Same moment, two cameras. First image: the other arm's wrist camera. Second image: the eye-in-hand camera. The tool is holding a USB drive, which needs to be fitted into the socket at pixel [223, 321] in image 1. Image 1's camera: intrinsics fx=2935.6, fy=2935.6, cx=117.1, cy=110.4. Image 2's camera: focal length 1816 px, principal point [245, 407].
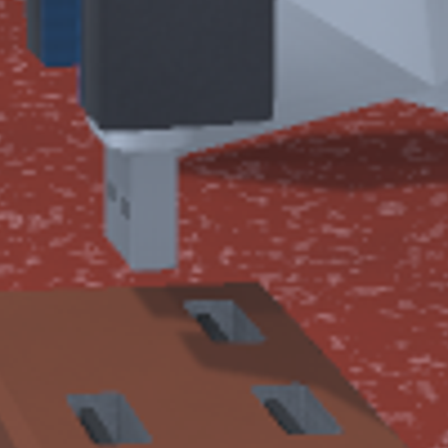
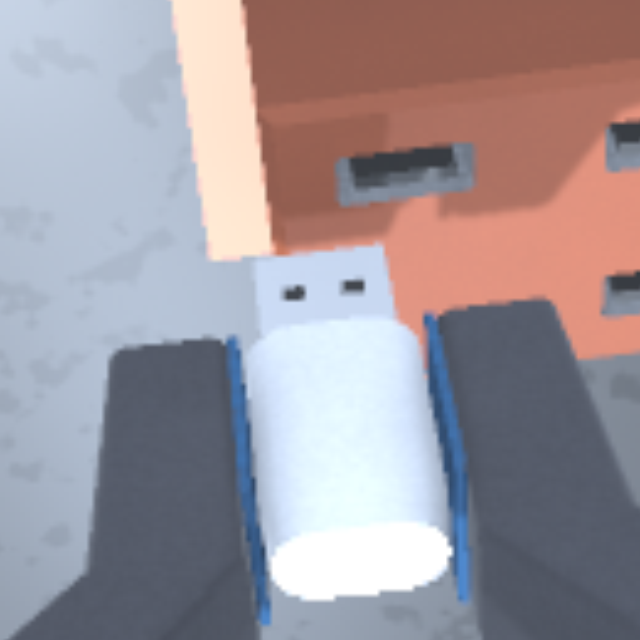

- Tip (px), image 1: [141, 253]
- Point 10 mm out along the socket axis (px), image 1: [228, 222]
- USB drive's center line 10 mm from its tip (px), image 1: [140, 156]
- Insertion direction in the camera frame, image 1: [-0.03, 0.97, 0.25]
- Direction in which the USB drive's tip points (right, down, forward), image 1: [0.01, 0.97, 0.25]
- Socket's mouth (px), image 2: [406, 174]
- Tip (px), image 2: [319, 269]
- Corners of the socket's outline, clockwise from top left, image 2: [334, 158], [474, 140], [476, 189], [338, 206]
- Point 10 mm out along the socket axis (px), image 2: [420, 237]
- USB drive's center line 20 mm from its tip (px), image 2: [340, 419]
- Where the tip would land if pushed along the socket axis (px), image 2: [315, 241]
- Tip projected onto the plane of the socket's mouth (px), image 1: [139, 295]
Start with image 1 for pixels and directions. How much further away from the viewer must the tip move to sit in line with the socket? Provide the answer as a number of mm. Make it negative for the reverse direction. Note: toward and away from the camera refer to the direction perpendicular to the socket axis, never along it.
-7.0
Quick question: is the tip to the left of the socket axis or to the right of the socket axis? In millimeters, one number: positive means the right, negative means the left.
-8.3
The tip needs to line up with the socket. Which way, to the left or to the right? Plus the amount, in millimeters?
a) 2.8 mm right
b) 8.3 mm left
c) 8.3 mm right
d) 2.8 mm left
c
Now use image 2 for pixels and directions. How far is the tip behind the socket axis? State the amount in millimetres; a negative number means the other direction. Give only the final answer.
5.4
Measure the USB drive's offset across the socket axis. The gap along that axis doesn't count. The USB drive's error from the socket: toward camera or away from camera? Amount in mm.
Away from camera, 5.4 mm.
